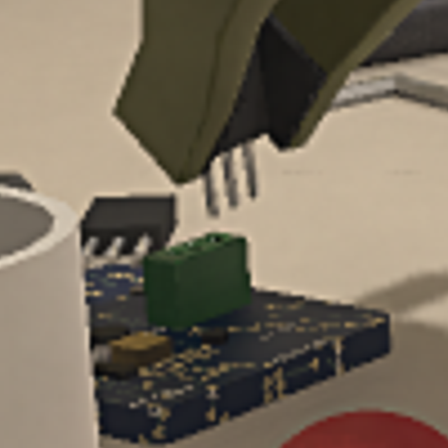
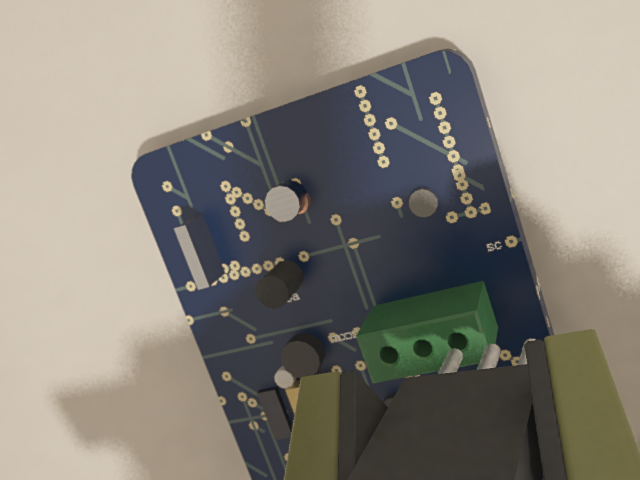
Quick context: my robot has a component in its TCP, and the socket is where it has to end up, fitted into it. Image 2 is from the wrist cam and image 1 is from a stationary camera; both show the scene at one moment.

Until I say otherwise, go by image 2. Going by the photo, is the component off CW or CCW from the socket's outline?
It's off 2° CW.

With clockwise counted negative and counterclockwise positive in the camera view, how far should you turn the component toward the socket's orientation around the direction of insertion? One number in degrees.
+2°

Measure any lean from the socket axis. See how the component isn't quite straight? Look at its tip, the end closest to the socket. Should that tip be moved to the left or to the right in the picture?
Left

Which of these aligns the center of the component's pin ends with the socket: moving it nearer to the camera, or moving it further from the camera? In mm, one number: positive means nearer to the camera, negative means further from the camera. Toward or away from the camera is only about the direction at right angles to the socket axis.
-5.0

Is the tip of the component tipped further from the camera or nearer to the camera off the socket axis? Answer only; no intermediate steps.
Nearer

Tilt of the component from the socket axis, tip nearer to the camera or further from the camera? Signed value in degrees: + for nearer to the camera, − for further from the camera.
3

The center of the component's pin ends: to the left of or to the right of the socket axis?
Right

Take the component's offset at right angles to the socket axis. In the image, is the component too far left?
No
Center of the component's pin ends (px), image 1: (234, 206)
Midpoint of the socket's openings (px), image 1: (194, 246)
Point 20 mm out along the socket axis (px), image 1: (184, 132)
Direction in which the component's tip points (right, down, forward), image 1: [0.15, 0.95, 0.27]
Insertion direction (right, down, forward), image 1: [0.08, 0.98, 0.20]
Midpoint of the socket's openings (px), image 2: (422, 349)
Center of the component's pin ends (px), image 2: (492, 350)
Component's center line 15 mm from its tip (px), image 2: (470, 410)
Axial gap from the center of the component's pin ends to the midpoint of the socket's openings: 4.5 mm
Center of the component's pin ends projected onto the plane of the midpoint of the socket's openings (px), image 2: (495, 336)
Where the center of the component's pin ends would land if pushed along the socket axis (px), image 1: (236, 231)
